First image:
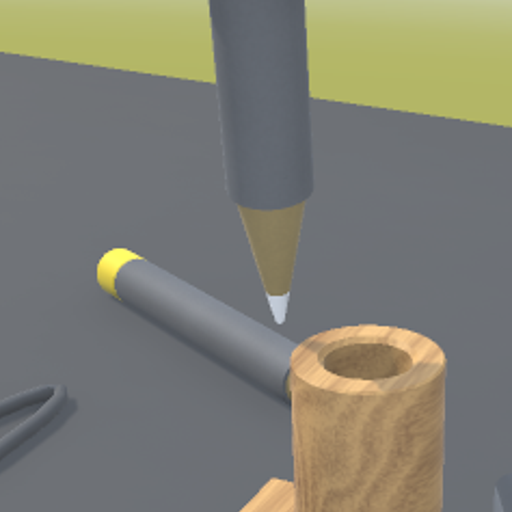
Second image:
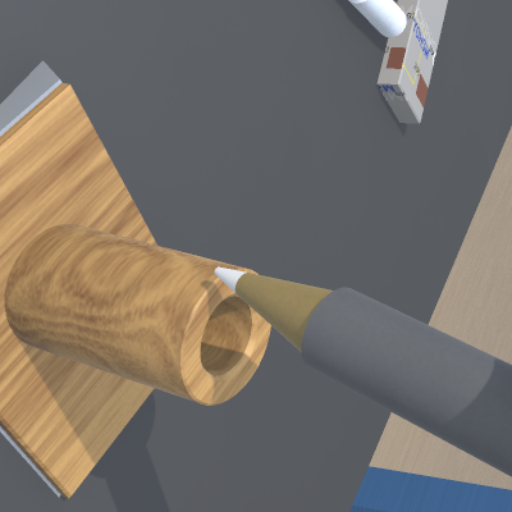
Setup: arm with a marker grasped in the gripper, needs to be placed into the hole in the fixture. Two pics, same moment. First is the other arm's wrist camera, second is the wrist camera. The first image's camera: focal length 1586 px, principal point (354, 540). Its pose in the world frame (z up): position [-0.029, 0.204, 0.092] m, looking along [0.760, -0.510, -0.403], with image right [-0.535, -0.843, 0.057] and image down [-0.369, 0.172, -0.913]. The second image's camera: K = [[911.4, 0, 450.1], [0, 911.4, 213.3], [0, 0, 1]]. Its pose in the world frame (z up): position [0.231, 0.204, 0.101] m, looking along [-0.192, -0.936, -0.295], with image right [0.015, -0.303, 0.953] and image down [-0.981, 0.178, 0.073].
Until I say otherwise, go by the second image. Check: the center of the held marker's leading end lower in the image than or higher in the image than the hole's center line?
Higher

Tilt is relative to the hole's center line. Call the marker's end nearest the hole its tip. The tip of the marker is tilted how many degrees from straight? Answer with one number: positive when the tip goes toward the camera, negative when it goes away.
-3°

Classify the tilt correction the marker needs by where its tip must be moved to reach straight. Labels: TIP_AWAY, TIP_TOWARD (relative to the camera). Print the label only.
TIP_TOWARD

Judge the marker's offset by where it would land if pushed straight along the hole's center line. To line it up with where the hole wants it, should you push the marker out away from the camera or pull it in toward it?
Push out

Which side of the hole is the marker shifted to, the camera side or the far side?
The camera side, 13.3 mm.

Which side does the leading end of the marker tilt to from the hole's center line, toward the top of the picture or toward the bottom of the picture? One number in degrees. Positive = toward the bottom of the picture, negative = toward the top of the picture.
-10

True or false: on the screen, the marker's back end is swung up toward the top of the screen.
False
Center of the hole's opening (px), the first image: (367, 357)
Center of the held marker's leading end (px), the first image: (280, 321)
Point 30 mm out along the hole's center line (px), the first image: (367, 179)
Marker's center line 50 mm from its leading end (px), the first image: (259, 34)
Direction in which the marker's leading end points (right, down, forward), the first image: [0.03, 0.74, 0.67]
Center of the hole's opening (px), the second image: (230, 337)
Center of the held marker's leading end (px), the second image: (217, 270)
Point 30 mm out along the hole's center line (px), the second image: (374, 379)
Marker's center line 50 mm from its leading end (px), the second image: (464, 395)
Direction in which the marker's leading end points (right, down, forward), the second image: [-0.82, -0.33, 0.46]
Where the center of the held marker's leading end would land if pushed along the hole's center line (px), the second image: (205, 267)
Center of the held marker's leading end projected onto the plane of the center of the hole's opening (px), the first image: (280, 335)
